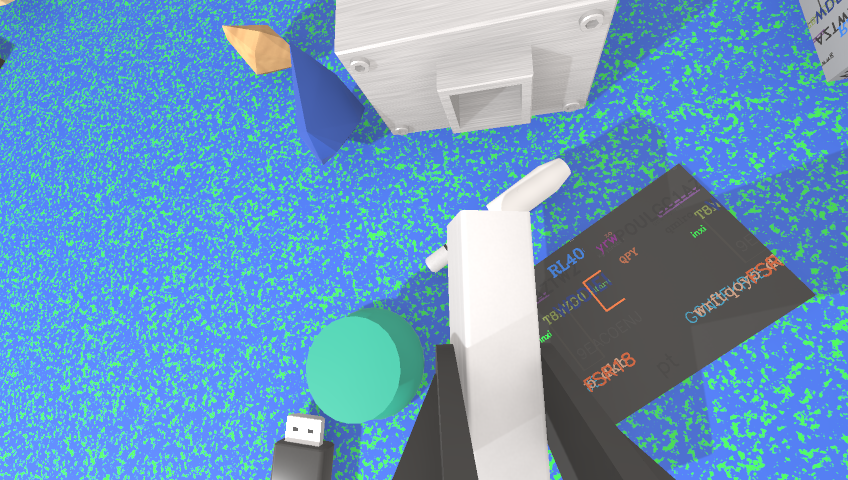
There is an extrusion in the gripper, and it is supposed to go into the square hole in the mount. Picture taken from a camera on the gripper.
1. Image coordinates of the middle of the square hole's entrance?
(487, 108)
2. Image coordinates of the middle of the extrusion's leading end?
(485, 219)
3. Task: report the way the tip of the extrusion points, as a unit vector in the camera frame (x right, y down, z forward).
[-0.02, -0.98, 0.20]
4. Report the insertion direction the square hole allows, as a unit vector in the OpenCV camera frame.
[-0.02, -0.98, 0.20]
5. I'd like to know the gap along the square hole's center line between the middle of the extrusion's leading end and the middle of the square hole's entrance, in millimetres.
36.8 mm
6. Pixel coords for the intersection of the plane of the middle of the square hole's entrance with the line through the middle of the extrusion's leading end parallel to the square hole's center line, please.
(479, 107)
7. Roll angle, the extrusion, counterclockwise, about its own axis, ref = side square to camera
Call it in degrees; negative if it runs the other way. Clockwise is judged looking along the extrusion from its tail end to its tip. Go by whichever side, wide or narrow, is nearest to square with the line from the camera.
-18
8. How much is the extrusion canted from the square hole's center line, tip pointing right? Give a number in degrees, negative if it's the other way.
0
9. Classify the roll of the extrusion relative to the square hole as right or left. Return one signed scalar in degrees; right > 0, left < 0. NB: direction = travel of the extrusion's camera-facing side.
23
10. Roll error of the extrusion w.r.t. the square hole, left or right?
Right
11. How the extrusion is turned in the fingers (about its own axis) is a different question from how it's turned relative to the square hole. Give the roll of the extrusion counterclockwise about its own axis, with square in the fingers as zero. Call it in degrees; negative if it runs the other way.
-8
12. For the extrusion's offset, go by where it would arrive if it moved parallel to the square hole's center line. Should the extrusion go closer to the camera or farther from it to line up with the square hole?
Farther
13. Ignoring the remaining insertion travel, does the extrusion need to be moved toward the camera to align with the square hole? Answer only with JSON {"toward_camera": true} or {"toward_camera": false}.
{"toward_camera": false}
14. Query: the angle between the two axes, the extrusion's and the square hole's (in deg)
0°
